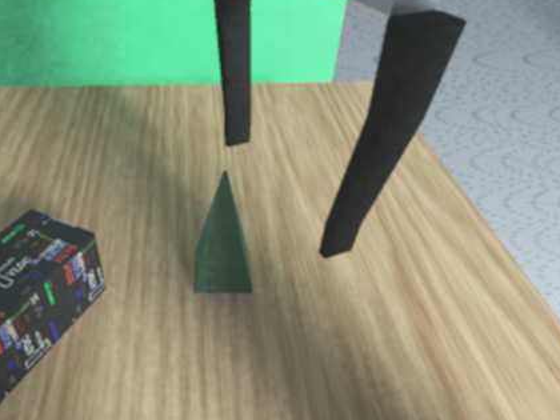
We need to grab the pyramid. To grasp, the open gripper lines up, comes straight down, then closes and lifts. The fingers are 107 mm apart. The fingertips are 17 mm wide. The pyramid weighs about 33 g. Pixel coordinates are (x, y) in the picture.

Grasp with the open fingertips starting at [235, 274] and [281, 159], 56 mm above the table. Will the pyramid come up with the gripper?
No
